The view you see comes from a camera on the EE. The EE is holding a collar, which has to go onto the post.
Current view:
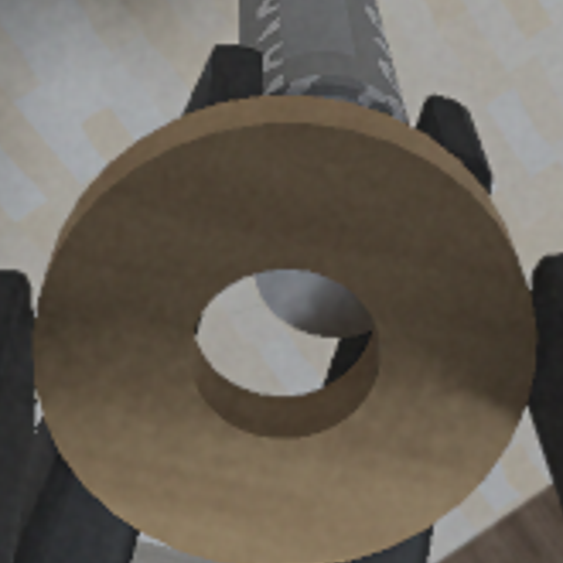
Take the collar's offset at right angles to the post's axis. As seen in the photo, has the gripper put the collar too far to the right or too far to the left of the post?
It has put it too far to the left.

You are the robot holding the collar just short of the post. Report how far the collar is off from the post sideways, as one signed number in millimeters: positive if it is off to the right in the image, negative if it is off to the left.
-4.4 mm

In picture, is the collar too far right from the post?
No

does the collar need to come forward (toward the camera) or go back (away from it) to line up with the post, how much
forward, 1.7 mm

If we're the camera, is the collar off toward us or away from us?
away from us

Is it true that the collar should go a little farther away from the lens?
No
